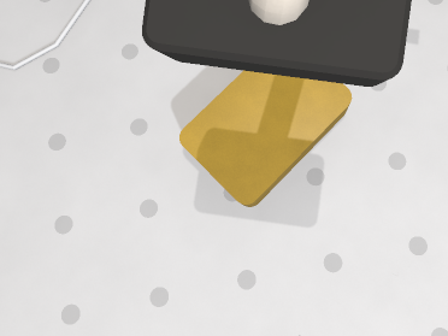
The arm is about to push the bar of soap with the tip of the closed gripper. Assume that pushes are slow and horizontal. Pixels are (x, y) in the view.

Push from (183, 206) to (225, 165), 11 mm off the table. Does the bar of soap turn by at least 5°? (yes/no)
no
